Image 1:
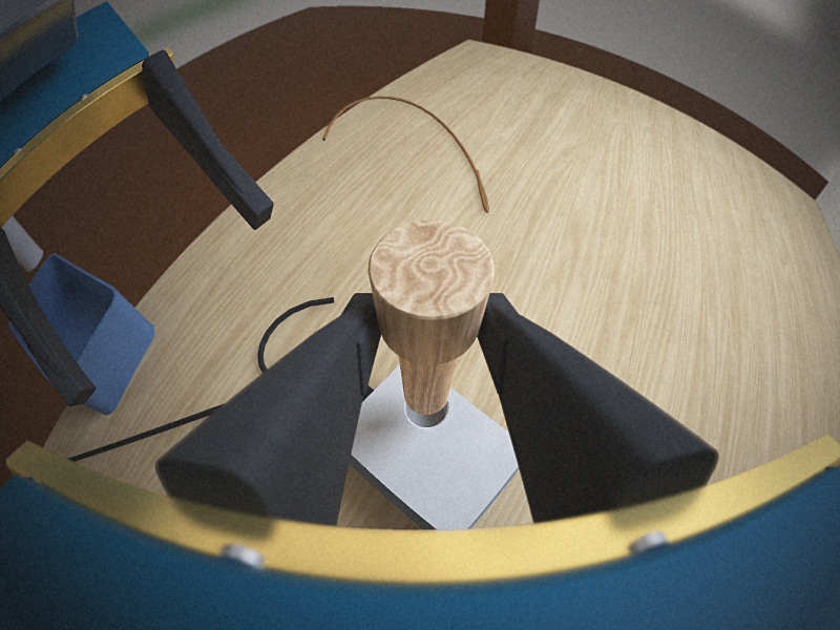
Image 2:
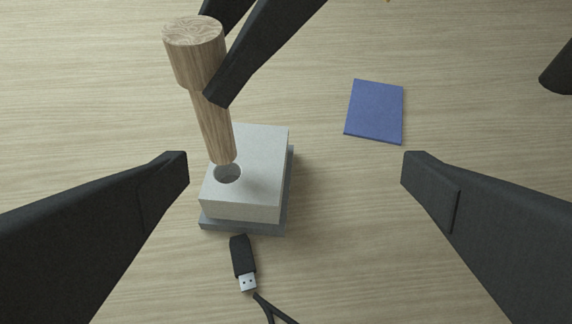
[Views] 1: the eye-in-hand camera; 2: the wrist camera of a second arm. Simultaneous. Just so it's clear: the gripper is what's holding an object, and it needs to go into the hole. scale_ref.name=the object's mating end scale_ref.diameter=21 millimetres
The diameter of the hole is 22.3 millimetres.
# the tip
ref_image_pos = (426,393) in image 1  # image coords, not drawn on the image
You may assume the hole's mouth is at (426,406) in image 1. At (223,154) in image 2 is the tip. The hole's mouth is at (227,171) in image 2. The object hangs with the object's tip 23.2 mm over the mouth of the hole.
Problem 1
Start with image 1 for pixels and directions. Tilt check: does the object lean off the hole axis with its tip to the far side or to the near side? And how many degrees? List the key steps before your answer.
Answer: Tip at (426,393)
50 mm back along its center line: (428,348)
If it were straight, that would be at (428,348)
The difference has a component of 0.0 px to the near side
At about 2.62 px/mm, that's 0.0 / 2.62 = 0.0 mm
Its back end leans asin(0.0 / 50) = 0° that way
Final answer: 0°
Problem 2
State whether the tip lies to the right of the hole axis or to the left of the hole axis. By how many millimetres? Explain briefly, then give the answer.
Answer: Tip at (426,393), hole at (426,406)
Gap along the axis ≈ 23.2 mm
Pushed straight in, it lands at (425,406)
Its miss has a component of 0.7 px left
Scale that way ≈ 1.89 px/mm
Offset = 0.7 / 1.89 = 0.4 mm
Final answer: 0.4 mm left
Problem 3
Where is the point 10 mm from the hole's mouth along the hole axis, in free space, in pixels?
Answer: (426,401)
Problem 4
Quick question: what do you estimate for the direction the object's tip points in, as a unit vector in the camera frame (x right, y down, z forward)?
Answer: [0.00, 0.52, 0.85]
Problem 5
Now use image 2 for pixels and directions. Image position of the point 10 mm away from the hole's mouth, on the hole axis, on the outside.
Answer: (225,164)
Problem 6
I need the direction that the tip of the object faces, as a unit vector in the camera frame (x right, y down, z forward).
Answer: [-0.03, 0.61, 0.79]
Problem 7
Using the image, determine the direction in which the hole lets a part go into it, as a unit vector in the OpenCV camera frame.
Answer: [-0.03, 0.61, 0.79]
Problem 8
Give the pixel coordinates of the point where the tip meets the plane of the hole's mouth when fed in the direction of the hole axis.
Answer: (227,172)
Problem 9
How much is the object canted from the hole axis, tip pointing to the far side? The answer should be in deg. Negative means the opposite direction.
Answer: 0
